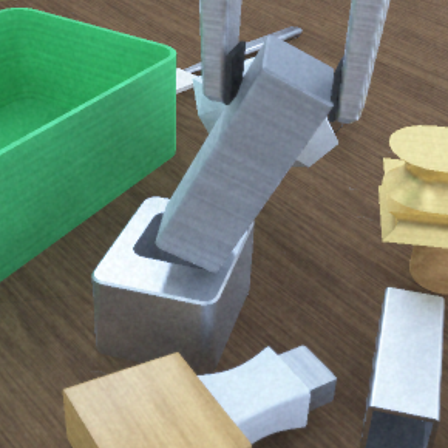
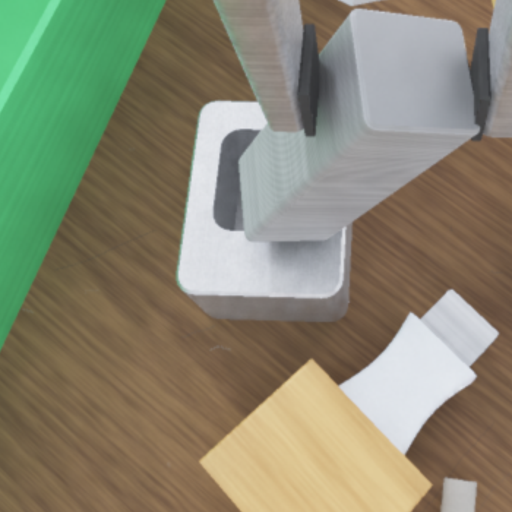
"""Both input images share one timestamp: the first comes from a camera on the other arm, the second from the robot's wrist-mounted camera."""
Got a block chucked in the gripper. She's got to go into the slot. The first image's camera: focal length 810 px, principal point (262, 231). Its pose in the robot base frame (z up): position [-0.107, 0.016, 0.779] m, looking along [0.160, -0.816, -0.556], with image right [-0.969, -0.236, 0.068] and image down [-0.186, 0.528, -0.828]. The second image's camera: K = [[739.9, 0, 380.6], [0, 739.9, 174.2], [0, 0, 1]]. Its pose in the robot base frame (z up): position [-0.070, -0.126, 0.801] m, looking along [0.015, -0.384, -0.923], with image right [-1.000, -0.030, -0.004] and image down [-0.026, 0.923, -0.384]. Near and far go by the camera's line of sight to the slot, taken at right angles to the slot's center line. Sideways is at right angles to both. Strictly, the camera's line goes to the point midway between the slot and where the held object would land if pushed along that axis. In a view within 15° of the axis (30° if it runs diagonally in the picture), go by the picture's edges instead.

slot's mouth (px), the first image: (184, 238)
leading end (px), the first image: (190, 239)
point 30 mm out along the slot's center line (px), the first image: (185, 160)
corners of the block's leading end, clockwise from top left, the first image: (167, 207), (222, 233), (214, 273), (155, 246)
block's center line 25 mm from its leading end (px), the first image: (225, 185)
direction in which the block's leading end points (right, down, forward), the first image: [-0.48, 0.66, 0.57]
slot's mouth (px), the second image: (271, 179)
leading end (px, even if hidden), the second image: (284, 198)
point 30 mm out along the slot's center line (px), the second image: (252, 127)
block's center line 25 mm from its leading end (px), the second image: (320, 164)
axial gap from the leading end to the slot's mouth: 6 mm
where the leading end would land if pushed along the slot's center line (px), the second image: (286, 206)
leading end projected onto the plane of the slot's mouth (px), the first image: (190, 253)
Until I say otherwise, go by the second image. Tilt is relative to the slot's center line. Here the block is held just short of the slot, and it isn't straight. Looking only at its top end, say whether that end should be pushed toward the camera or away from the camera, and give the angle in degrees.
Away from the camera, 11°
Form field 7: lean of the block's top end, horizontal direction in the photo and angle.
Right, 23°
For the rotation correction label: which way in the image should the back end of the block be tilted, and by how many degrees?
Left, 23°
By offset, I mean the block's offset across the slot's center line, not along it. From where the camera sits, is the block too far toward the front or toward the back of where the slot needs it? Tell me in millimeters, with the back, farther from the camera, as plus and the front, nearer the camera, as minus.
-9 mm
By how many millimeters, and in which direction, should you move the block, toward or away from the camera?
9 mm away from the camera
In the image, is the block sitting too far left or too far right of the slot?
Right
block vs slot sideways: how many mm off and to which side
1 mm, right
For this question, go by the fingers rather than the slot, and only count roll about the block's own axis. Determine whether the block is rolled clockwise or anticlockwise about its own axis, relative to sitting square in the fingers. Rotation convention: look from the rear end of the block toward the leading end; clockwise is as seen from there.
anticlockwise
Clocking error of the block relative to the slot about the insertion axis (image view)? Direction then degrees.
CCW 10 deg
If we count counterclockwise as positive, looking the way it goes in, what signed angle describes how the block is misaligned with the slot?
10°
